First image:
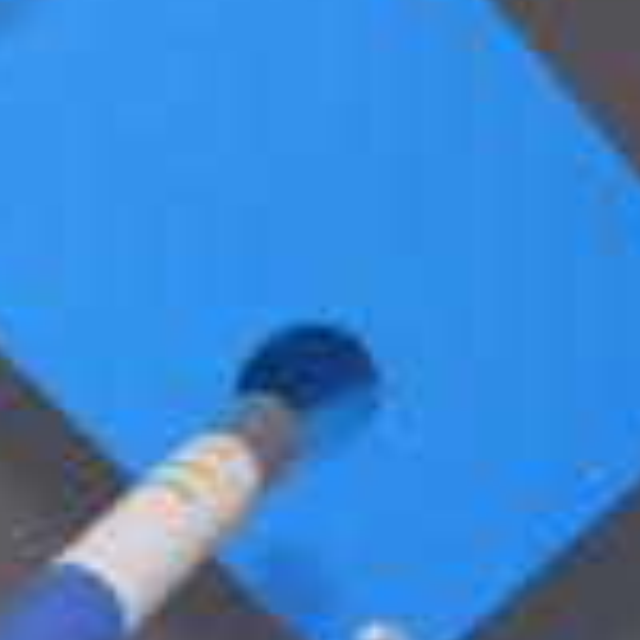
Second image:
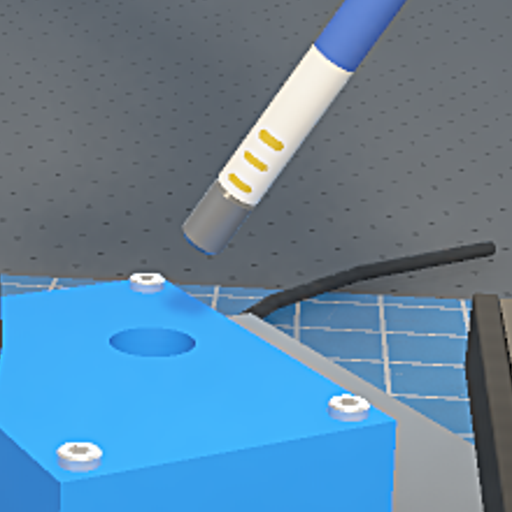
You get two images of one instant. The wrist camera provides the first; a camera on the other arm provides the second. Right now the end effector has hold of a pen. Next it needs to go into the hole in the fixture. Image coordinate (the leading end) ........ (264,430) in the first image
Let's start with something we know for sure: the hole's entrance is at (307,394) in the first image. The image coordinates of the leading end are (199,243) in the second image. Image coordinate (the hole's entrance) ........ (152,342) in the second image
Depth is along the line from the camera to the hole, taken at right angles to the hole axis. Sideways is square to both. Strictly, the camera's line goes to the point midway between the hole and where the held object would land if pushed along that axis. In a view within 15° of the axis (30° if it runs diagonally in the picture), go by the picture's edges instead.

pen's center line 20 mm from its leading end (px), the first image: (180,512)
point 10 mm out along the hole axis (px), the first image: (330,433)
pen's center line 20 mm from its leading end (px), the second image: (264,152)
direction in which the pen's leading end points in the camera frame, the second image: [-0.54, 0.79, 0.29]
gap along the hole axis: 20.4 mm
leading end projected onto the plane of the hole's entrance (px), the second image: (195,357)
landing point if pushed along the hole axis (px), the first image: (221,350)

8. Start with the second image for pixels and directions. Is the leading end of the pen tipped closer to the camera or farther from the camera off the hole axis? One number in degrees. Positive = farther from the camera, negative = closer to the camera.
9.7

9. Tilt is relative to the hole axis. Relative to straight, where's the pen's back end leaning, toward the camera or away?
It's leaning toward the camera.

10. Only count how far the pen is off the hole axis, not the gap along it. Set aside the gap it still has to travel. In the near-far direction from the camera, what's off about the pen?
It's too near the camera.

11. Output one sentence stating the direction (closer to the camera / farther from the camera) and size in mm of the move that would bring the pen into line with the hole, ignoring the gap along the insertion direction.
Move it 7.1 mm farther from the camera.

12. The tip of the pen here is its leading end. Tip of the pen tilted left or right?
Left
